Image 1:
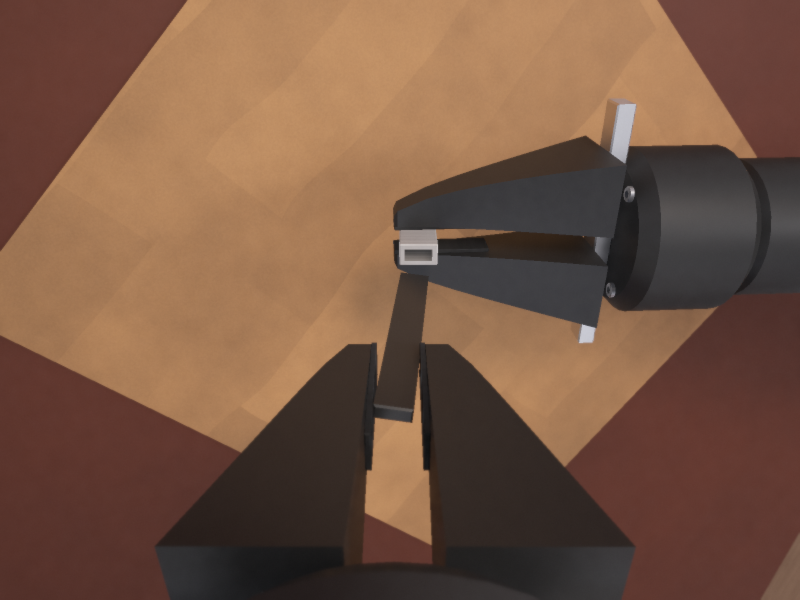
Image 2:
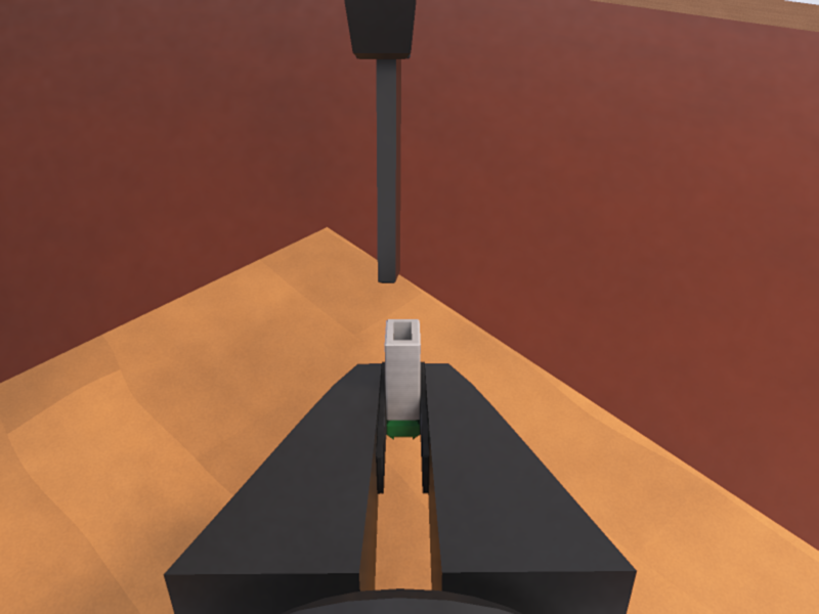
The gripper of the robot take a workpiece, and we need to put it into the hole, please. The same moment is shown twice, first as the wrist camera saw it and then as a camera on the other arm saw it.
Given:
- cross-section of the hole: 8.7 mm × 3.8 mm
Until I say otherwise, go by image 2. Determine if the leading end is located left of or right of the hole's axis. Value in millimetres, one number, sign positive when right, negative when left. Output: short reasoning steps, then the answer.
Leading end at (389, 278), hole at (402, 330)
Gap along the axis ≈ 11.3 mm
Pushed straight in, it lands at (390, 327)
Its miss has a component of 12.4 px left
Scale that way ≈ 4.73 px/mm
Offset = 12.4 / 4.73 = 2.6 mm
=> -2.6

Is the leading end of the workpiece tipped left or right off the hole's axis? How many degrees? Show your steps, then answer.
Leading end at (389, 278)
30 mm back along its center line: (389, 125)
If it were straight, that would be at (386, 126)
The difference has a component of 2.7 px right
At about 5.36 px/mm, that's 2.7 / 5.36 = 0.5 mm
Its back end leans asin(0.5 / 30) = 1° that way, so its leading end points left
=> Left, 1°

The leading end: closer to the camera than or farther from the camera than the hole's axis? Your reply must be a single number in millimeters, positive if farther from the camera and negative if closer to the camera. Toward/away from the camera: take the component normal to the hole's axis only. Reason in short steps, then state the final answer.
Image 2: leading end at (389, 278), hole at (402, 330)
Image 1: leading end at (414, 278), hole at (418, 255)
Let g be the gap along the axis, d the offset away from image 2's camera, and s the offset to the right in image 2
s ≈ -2.6 mm
In image 2 it looks 10.8 mm out along the axis: 0.9 g + 0.44 d + 0.01 s = 10.8
In image 1 it looks -1.7 mm across the axis (right is positive): -1.0 d + 0.05 s = -1.7
Solving: g = 11.3 mm, d = 1.6 mm
=> 1.6

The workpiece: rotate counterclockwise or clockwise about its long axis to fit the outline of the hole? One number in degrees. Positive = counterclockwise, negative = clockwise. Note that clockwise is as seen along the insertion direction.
6

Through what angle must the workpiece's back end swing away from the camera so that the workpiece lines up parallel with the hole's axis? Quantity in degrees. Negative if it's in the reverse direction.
-5

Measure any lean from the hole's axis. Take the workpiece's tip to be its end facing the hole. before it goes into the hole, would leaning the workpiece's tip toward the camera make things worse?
yes
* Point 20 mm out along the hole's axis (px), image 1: (420, 284)
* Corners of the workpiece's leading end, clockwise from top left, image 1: (402, 273), (427, 276), (426, 284), (401, 281)
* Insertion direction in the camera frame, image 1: [0.00, -0.48, 0.88]
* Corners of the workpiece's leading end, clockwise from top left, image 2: (385, 272), (398, 273), (393, 283), (380, 283)
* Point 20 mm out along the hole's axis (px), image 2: (401, 239)
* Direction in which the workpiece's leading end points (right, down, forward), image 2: [-0.01, 0.94, 0.33]
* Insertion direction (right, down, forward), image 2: [0.00, 0.91, 0.41]
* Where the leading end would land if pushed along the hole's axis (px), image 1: (413, 262)

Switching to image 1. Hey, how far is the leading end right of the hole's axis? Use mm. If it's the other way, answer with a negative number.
-1.7
